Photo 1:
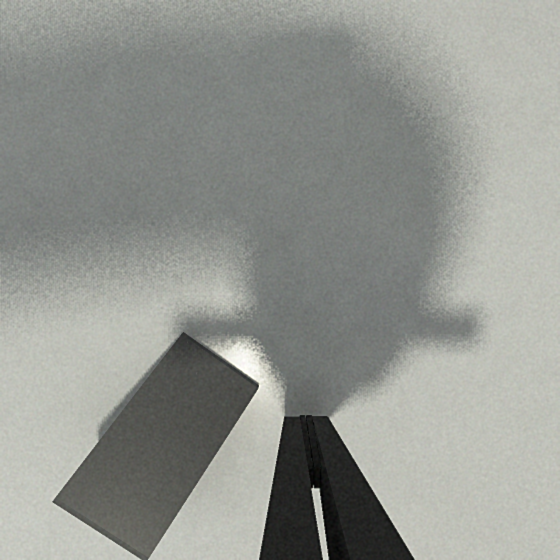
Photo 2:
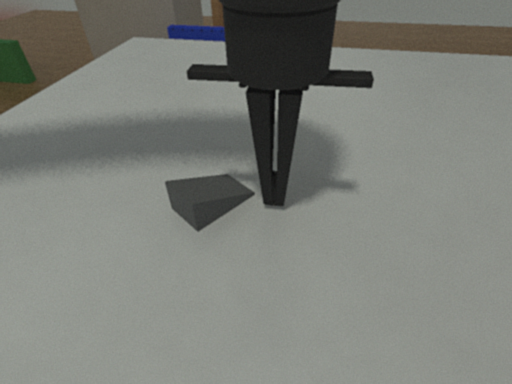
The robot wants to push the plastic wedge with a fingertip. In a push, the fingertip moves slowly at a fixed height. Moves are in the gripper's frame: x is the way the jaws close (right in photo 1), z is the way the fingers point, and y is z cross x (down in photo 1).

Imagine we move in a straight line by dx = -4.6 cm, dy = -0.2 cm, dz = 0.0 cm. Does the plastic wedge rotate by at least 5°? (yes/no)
yes
